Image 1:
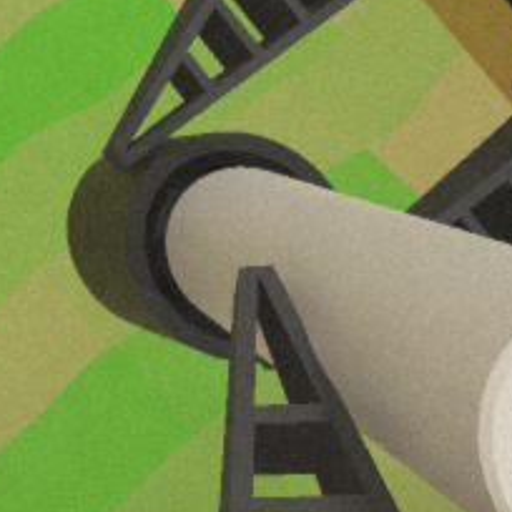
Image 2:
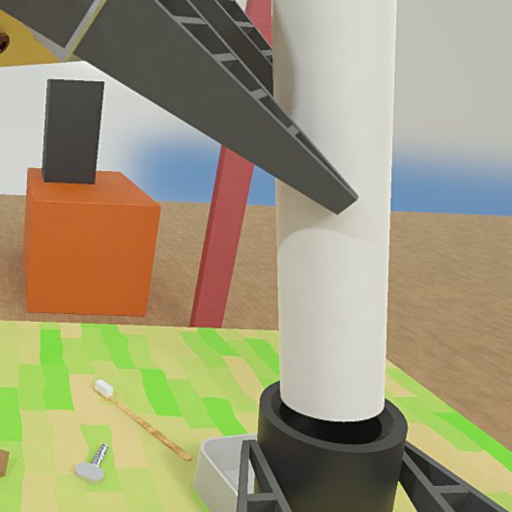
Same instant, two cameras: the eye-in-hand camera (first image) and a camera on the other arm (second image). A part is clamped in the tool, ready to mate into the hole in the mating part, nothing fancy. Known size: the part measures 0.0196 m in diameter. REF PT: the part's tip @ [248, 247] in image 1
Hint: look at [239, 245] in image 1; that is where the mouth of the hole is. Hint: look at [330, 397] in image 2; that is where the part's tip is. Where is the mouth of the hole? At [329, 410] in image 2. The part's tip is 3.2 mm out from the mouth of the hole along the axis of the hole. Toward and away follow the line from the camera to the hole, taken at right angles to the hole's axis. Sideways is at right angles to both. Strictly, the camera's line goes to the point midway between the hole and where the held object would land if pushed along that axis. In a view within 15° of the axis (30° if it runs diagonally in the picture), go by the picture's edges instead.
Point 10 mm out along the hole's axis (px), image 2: [334, 371]
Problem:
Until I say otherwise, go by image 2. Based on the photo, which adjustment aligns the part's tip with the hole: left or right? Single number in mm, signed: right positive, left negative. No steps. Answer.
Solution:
0.2
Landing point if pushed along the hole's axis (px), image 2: [328, 410]
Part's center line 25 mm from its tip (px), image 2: [330, 290]
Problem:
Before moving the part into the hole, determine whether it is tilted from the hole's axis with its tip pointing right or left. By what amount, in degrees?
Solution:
5 degrees right
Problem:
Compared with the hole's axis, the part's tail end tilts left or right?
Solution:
Left
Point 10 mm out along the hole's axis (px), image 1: [267, 249]
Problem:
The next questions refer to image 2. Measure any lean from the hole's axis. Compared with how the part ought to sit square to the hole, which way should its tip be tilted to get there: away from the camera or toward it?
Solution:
Away from the camera
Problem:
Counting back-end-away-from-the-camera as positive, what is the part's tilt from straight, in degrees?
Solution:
4 degrees
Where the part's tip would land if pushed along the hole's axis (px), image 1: [239, 246]
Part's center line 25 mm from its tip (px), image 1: [314, 281]
